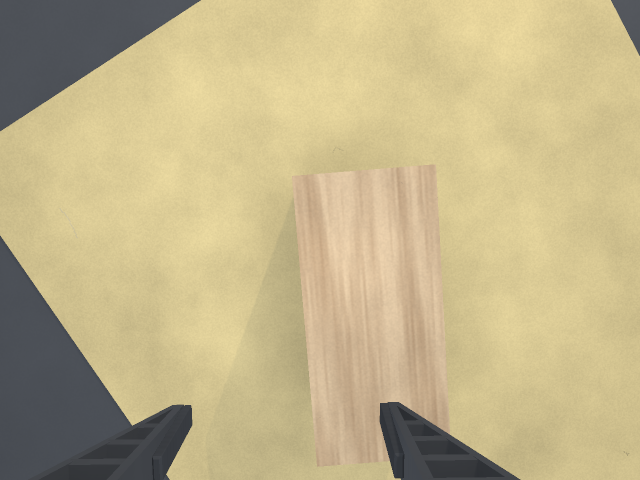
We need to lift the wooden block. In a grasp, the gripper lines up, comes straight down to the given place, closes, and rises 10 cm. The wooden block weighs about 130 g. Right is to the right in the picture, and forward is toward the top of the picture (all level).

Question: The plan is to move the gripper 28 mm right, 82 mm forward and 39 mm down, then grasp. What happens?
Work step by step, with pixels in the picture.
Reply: Open fingertips: [293, 140] and [446, 138]
Their height above the table: 27 mm
Way in: clear.
Between the pads: nothing. They close 7 mm to the side of it.
Answer: The fingers miss it, and close on air.
